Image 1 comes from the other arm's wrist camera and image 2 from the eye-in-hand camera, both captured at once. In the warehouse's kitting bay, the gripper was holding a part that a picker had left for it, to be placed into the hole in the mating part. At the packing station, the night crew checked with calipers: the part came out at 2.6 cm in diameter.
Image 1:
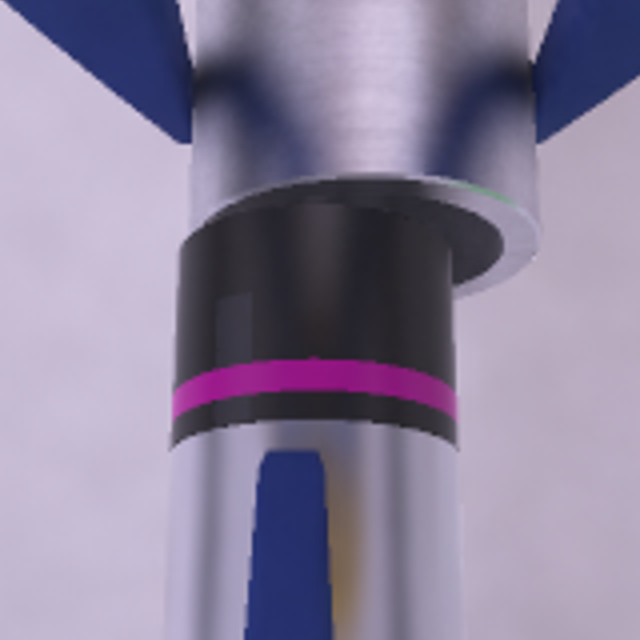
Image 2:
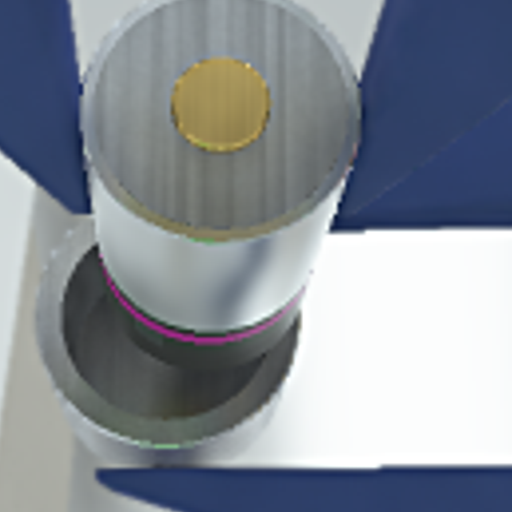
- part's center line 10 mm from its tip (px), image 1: (314, 357)
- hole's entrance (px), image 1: (364, 252)
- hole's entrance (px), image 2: (167, 315)
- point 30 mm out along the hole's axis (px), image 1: (367, 554)
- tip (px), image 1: (315, 257)
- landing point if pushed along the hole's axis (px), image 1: (315, 233)
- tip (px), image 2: (204, 274)
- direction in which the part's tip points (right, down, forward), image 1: [0.00, -0.94, 0.34]
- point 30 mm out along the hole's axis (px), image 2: (164, 239)
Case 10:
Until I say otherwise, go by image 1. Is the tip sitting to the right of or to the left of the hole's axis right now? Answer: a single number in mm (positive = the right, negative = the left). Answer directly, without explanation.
-4.8
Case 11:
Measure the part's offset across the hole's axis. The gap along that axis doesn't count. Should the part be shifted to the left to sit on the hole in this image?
No
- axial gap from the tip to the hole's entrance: 2.6 mm
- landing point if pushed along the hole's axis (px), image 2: (204, 280)
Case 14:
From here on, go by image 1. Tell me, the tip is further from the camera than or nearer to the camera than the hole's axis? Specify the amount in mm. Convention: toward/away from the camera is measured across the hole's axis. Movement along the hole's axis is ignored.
4.9 mm nearer
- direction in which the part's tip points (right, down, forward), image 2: [0.02, 0.23, 0.97]
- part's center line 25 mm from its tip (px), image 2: (211, 205)
